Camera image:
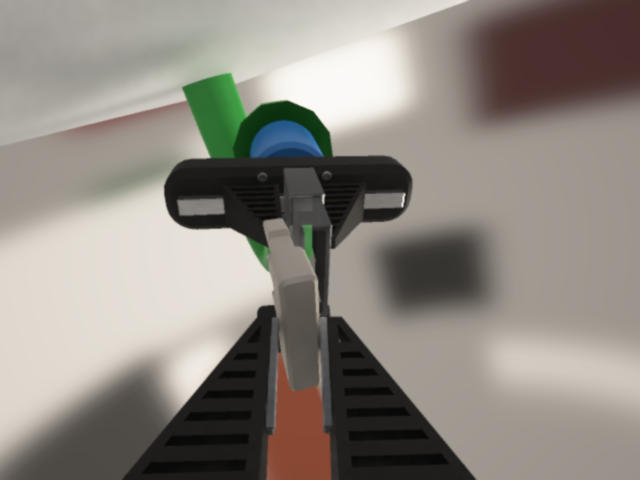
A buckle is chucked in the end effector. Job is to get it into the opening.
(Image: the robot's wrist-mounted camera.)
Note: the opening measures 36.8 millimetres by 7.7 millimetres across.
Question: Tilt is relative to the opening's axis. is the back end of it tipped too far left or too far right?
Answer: right

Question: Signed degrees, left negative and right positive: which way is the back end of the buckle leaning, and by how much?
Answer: +7°

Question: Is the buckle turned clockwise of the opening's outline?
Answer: No.

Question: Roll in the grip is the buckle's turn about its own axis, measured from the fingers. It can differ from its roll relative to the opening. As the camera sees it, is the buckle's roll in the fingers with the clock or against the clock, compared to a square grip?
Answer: against the clock

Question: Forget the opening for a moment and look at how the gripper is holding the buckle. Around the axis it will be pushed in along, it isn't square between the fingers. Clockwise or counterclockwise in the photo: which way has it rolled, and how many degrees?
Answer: counterclockwise, 4 degrees

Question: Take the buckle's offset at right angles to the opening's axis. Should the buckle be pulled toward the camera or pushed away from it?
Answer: pushed

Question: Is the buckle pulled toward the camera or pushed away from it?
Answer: pulled

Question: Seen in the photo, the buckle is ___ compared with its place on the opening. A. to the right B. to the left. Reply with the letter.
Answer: B
